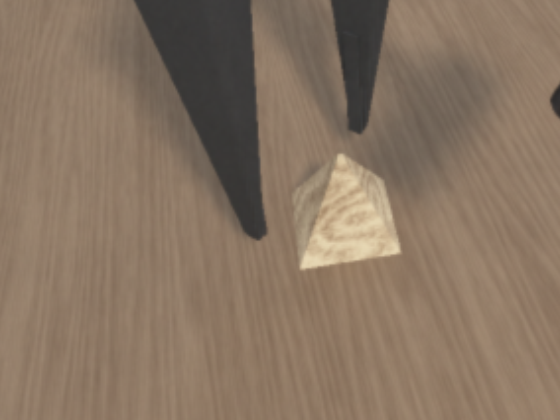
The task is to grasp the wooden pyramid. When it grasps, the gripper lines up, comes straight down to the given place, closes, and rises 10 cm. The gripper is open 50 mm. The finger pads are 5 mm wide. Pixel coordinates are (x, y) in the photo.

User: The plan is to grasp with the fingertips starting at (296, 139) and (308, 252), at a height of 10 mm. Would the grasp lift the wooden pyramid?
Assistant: No
